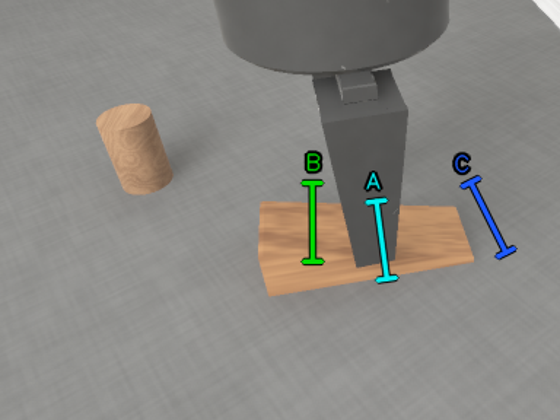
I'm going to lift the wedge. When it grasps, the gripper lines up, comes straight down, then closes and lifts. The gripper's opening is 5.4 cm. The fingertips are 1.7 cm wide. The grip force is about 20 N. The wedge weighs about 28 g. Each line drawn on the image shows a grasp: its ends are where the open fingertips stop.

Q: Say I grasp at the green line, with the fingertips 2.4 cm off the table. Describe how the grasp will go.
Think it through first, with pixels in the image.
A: Open fingertips: (312, 183) and (312, 261)
Way in: clear.
Between the pads: nothing. They close 0.3 cm short of it.
Answer: The fingers miss it, and close on air.
